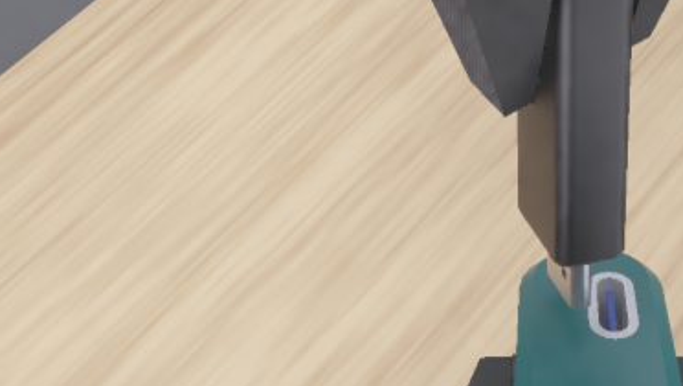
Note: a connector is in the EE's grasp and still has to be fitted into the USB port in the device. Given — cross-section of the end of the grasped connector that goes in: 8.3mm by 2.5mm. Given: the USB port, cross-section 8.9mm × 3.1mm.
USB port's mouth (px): (611, 304)
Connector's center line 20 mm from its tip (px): (570, 116)
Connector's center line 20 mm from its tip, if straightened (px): (570, 119)
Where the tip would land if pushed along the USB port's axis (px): (568, 304)
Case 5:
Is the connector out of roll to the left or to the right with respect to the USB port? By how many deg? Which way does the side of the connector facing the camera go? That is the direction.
Right, 21 degrees
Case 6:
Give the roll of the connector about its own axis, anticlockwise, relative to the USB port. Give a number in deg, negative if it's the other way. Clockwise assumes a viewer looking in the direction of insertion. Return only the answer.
21
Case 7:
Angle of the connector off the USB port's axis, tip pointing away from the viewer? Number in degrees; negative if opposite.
-3
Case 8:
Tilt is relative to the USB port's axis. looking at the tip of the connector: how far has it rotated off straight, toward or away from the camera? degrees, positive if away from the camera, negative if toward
-3°
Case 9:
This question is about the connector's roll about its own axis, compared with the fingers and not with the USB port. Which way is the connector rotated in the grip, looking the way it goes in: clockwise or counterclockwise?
clockwise
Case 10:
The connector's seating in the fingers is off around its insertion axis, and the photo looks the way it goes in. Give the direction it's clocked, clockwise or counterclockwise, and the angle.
clockwise, 16°
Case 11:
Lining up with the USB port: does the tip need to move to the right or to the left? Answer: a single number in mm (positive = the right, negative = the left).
5
